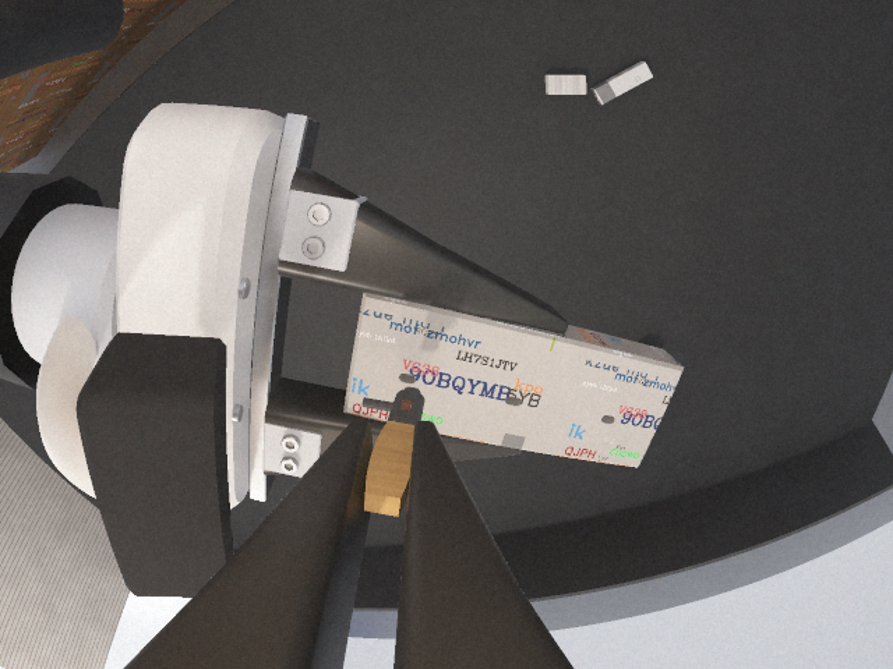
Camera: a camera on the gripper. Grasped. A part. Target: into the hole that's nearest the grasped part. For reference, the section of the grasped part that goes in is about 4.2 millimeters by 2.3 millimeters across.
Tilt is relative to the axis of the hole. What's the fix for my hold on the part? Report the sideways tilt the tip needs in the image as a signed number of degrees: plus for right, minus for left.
-2°
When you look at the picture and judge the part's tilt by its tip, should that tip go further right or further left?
The tip should go further left.
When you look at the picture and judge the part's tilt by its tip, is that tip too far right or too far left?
The tip is too far right.
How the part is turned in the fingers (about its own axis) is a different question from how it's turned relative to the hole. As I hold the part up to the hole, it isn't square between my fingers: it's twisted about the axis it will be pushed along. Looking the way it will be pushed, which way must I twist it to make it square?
Counterclockwise
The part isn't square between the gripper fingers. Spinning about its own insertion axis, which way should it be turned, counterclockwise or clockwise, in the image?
counterclockwise
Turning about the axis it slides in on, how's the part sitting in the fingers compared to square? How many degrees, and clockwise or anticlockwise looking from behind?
9 degrees clockwise
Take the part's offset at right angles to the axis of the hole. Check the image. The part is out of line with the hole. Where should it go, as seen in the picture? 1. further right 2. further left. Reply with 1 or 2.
2
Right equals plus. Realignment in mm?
-1.9 mm
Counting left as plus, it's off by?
-1.9 mm
